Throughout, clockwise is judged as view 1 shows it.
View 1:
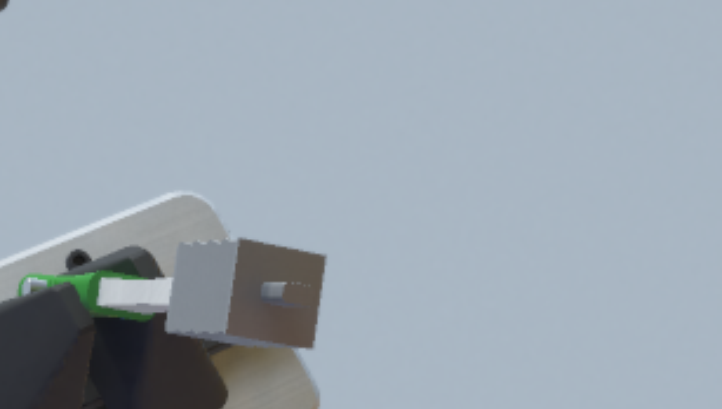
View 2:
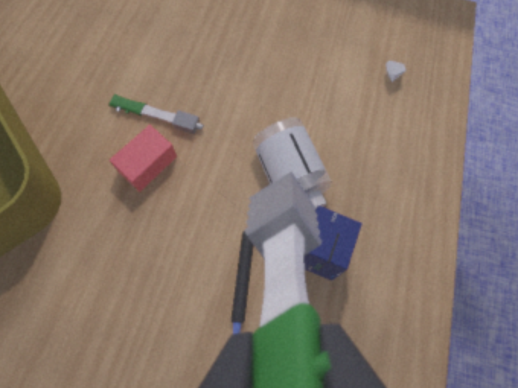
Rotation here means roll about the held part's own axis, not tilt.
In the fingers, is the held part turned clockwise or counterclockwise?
clockwise
